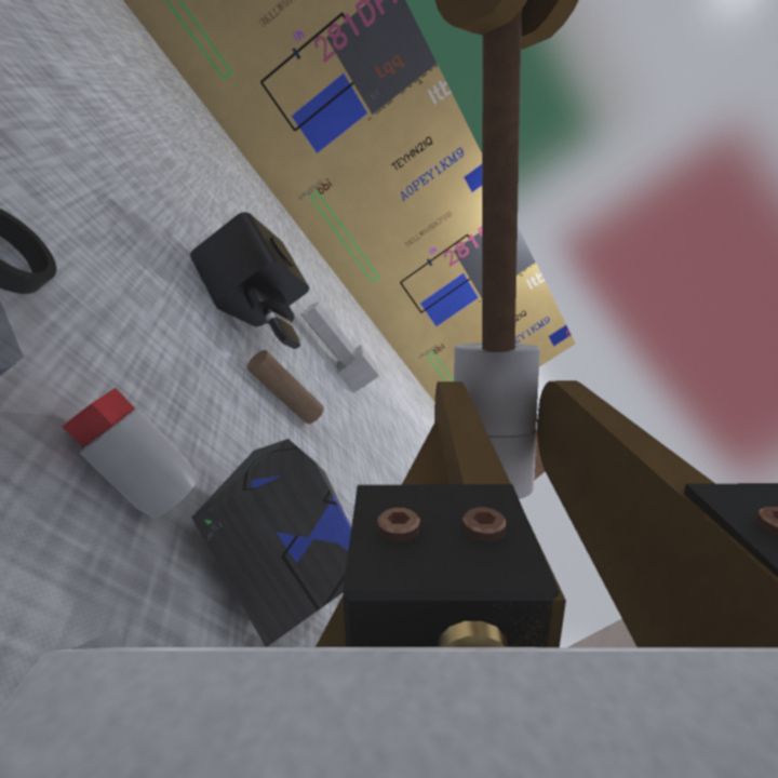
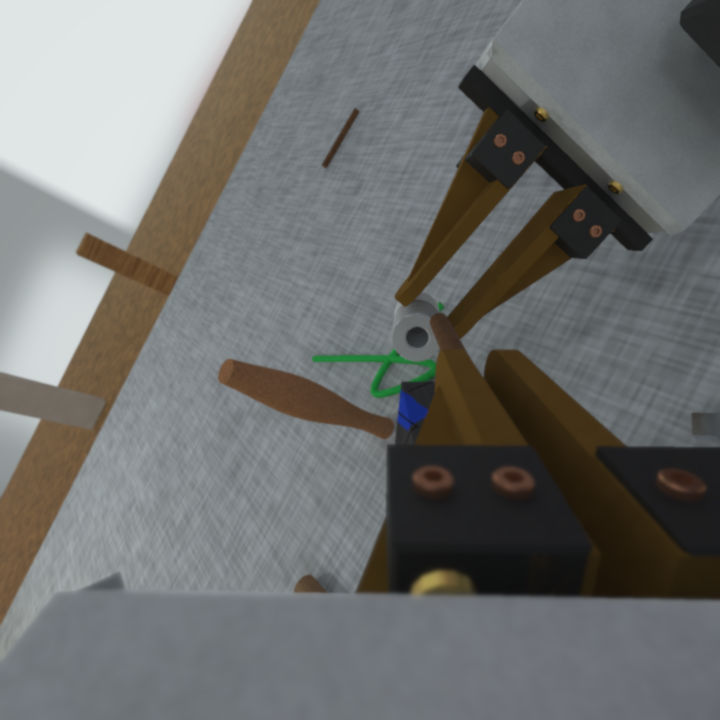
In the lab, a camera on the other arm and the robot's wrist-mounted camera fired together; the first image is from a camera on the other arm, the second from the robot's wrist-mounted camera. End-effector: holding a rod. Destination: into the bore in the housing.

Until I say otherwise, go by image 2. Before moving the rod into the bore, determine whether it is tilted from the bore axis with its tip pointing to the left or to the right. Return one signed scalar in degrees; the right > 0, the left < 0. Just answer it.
-4.8
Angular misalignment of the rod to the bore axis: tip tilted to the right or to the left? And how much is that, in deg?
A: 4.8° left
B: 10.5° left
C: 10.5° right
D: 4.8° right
A
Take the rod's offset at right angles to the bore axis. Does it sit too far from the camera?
No.
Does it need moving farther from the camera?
Yes.
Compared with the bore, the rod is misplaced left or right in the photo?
Right
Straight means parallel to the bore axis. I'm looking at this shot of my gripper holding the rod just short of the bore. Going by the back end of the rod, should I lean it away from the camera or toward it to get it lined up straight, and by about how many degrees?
Away from the camera, 1.6°
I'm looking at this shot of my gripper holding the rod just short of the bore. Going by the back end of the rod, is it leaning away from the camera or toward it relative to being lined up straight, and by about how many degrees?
Toward the camera, 1.6°
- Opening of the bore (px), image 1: [496, 346]
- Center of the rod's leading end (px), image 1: [498, 348]
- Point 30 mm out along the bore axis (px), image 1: [501, 201]
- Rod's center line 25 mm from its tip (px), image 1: [499, 216]
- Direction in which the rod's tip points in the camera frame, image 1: [0.05, 0.97, 0.26]
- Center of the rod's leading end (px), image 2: [439, 321]
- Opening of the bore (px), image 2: [417, 338]
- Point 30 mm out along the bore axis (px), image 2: [417, 372]
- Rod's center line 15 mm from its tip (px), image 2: [445, 334]
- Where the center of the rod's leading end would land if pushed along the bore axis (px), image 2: [439, 321]
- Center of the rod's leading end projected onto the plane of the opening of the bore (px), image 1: [498, 350]
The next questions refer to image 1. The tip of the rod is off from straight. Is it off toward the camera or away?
away
